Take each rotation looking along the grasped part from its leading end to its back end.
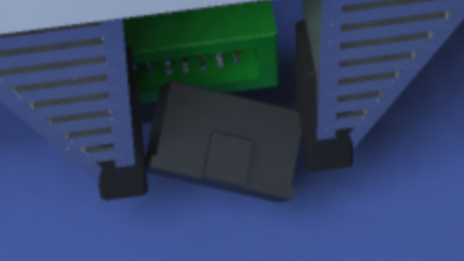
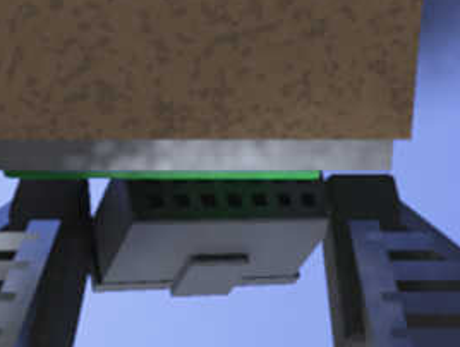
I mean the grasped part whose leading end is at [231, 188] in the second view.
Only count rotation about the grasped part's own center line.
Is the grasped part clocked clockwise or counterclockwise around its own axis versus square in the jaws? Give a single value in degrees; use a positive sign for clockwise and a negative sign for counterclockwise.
-12.7
